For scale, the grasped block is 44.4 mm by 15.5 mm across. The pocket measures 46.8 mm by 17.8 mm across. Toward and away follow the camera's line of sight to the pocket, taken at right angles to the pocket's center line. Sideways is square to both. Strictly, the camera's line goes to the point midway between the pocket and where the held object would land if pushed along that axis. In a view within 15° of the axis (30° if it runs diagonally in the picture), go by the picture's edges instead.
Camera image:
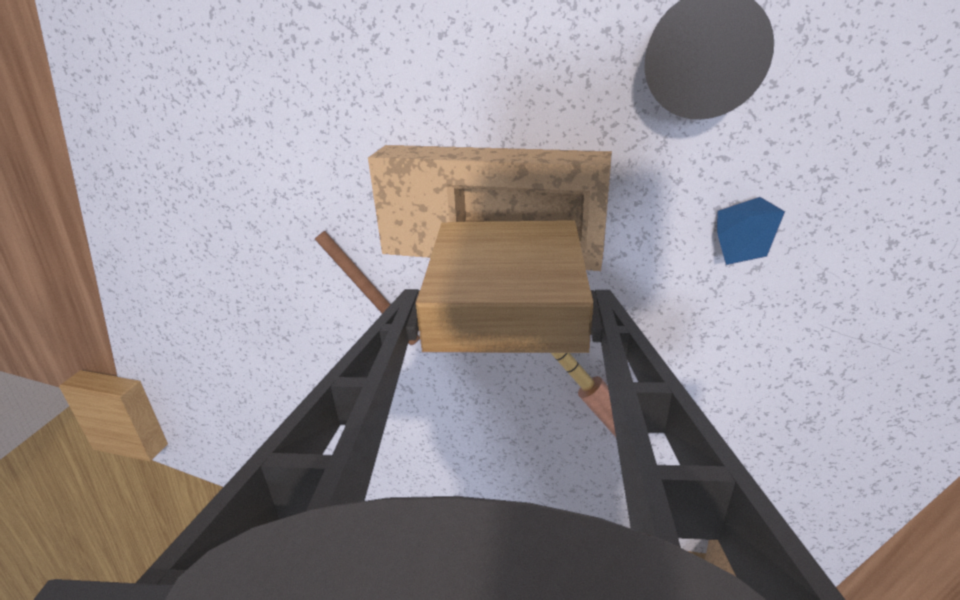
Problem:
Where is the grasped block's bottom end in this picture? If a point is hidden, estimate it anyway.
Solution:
x=507, y=241
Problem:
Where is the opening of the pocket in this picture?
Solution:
x=516, y=216
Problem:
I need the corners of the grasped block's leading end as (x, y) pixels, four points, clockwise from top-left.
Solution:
x=443, y=223, x=572, y=221, x=570, y=259, x=446, y=260
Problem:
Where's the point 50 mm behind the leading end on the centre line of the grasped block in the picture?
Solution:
x=504, y=320
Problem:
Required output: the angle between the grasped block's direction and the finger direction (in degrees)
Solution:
1°
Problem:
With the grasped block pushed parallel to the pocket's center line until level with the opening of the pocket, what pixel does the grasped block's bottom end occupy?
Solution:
x=515, y=226
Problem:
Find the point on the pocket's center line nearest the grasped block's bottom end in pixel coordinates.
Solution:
x=508, y=232
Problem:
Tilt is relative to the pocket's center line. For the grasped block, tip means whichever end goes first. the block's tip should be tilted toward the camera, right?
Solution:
yes
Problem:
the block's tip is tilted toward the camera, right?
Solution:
no
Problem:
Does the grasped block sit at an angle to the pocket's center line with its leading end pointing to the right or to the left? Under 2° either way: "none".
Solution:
Left
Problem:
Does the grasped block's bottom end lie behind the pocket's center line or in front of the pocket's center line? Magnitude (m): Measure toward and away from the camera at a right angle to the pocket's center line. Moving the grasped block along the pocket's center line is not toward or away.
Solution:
Behind, 0.003 m
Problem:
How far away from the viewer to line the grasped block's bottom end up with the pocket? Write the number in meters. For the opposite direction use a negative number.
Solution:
-0.003
